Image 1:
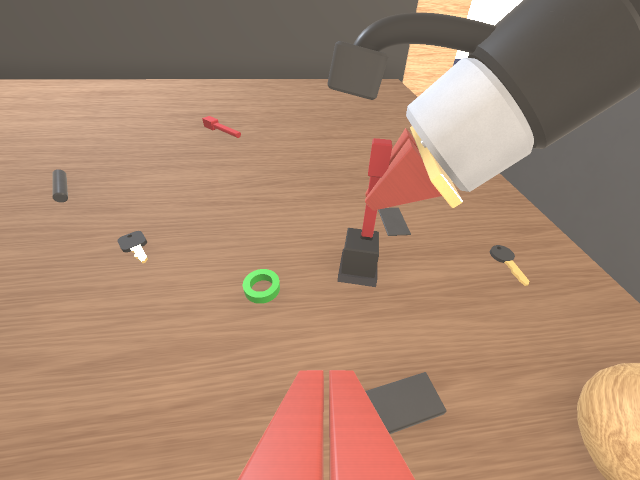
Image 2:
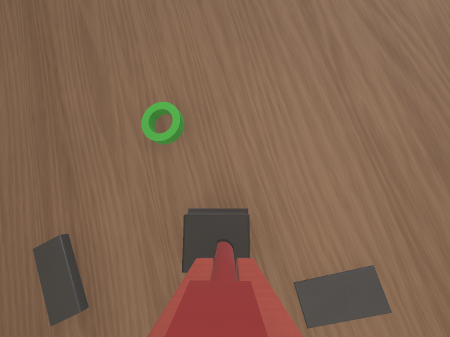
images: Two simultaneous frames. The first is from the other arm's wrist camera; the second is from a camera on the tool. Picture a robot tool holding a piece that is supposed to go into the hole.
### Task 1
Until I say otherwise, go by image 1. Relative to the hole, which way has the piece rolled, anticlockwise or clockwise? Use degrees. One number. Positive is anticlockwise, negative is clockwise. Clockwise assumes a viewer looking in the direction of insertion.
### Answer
0

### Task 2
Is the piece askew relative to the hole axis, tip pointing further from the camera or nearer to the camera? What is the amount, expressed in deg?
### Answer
0 degrees

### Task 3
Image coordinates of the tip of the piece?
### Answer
(367, 235)

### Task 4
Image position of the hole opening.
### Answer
(366, 237)

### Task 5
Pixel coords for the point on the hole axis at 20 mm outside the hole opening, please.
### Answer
(370, 215)

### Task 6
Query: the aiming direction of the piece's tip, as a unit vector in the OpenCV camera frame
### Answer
[-0.06, 0.82, 0.57]

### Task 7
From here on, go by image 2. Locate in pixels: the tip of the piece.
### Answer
(223, 251)

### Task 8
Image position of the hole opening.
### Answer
(222, 250)

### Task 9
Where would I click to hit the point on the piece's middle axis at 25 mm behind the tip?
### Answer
(222, 270)

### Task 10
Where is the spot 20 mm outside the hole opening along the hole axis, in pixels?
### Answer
(222, 263)

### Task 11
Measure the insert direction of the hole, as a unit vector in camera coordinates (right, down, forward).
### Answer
[0.00, 0.16, 0.99]

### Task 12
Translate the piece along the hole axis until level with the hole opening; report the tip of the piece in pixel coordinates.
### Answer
(223, 250)

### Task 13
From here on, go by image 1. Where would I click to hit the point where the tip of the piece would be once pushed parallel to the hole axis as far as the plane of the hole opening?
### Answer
(366, 237)
